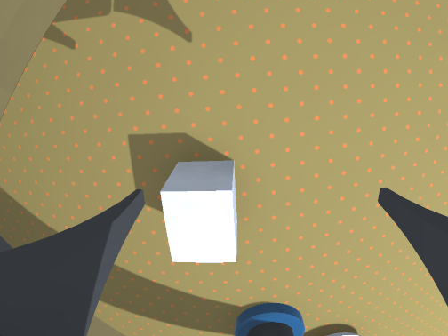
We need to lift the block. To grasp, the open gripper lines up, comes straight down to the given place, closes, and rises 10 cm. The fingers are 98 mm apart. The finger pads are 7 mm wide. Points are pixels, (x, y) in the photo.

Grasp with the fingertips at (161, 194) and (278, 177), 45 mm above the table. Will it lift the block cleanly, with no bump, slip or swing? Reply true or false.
true
